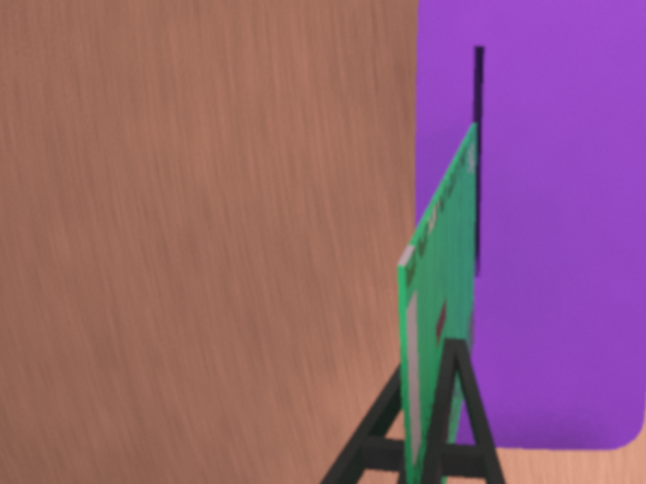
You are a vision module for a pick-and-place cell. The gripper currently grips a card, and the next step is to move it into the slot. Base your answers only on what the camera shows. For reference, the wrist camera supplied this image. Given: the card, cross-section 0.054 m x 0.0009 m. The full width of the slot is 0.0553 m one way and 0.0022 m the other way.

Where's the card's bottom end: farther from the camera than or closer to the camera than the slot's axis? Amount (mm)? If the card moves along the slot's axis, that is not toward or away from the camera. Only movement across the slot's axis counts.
Farther, 15.5 mm
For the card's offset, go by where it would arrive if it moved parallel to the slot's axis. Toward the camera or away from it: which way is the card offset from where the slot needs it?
Away
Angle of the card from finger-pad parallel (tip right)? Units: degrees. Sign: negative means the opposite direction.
0.2
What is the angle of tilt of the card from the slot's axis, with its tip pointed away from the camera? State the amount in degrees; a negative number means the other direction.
0.1
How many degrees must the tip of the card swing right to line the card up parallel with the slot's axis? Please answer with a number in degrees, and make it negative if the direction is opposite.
0.3
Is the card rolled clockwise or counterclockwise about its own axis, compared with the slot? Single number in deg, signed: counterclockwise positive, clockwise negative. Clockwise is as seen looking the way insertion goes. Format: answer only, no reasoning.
0.0
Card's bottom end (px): (472, 238)
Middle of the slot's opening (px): (476, 166)
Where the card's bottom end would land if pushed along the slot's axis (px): (474, 233)
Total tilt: 0.3°
